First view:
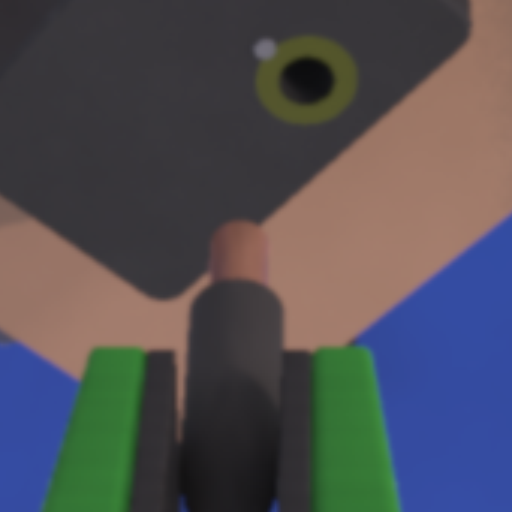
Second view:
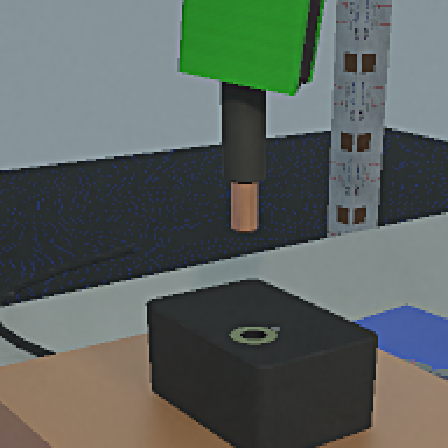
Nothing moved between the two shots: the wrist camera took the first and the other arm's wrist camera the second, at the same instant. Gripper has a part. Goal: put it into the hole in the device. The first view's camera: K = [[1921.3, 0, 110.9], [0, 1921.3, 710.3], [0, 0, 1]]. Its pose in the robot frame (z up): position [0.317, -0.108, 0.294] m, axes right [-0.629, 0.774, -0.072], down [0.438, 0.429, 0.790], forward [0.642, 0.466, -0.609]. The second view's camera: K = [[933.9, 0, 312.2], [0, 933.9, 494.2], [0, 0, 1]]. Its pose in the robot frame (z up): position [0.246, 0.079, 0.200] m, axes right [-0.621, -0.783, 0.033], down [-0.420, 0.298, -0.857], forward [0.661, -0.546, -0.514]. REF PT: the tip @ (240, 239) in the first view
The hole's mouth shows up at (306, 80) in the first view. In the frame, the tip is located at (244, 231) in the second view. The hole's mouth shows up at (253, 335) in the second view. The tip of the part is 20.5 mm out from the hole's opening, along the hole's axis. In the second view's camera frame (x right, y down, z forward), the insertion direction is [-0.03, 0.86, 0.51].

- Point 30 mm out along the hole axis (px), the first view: (303, 276)
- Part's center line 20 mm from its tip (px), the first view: (233, 383)
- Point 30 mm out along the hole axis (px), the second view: (253, 192)
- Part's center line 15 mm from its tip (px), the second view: (243, 156)
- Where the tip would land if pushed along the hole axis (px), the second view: (244, 324)
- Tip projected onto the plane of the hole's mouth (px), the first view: (246, 109)

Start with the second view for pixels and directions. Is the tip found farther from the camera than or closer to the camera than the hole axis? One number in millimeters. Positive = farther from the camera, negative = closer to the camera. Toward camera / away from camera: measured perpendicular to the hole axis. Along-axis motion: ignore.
+7

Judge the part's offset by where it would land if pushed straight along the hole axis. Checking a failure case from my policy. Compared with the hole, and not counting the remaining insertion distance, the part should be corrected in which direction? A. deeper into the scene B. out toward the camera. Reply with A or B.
B

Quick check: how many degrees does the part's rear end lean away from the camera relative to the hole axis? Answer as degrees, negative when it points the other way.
0

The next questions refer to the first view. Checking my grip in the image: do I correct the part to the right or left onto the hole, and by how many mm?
Right, 6 mm

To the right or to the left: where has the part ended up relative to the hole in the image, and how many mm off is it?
To the left, 6 mm
